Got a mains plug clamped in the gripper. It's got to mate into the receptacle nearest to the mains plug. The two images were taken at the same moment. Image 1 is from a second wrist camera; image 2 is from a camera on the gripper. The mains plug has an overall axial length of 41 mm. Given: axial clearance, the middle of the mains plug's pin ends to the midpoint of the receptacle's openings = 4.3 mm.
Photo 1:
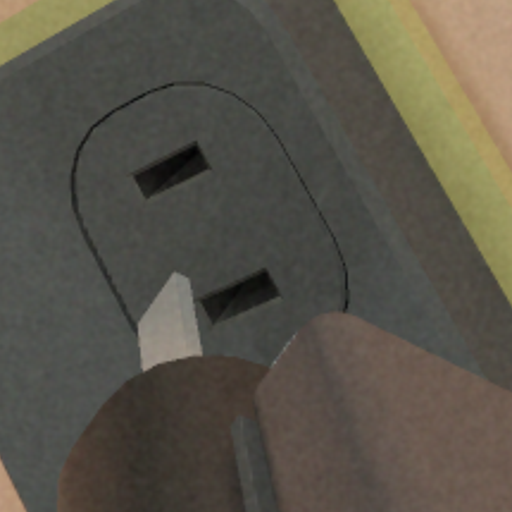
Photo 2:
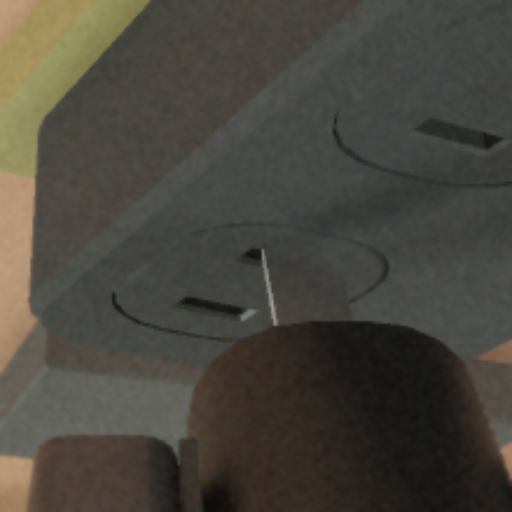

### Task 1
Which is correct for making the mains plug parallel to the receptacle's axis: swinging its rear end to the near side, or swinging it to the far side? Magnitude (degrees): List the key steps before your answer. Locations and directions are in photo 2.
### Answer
If it were straight, the mains plug would be seen about 69° from end-on
It's seen about 41° from end-on
Its rear end leans 69 - 41 = 28° to the near side, so its tip points to the far side
So: far side, 28°
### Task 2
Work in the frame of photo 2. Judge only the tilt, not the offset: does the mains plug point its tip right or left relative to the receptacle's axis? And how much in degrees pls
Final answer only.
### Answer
left, 4°
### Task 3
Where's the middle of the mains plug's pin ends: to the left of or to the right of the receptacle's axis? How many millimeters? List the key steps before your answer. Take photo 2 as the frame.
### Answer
Tip at (293, 307), receptacle at (246, 286)
Gap along the axis ≈ 4.3 mm
Pushed straight in, it lands at (290, 261)
Its miss has a component of 44.9 px right
Scale that way ≈ 10.63 px/mm
Offset = 44.9 / 10.63 = 4.2 mm
So: right, 4.2 mm
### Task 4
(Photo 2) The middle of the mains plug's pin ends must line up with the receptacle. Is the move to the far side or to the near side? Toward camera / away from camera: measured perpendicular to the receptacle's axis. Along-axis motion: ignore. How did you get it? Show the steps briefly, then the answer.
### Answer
Photo 2: tip at (293, 307), receptacle at (246, 286)
Photo 1: tip at (224, 328), receptacle at (203, 236)
Let g be the gap along the axis, d the offset away from photo 2's camera, and s the offset to the right in photo 2
s ≈ 4.2 mm
In photo 2 it looks 1.8 mm out along the axis: 0.93 g + 0.37 d - 0.01 s = 1.8
In photo 1 it looks 6.5 mm across the axis (right is positive): -0.97 d + 0.23 s = 6.5
Solving: g = 4.3 mm, d = -5.7 mm
So: far side
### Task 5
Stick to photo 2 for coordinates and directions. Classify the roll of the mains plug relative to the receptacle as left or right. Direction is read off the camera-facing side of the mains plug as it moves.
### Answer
left
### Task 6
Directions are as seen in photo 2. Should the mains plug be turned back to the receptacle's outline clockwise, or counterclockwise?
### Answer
clockwise
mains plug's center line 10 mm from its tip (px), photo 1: (240, 411)
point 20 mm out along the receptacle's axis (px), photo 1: (128, 319)
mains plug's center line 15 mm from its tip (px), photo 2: (320, 436)
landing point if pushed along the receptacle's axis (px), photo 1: (237, 309)
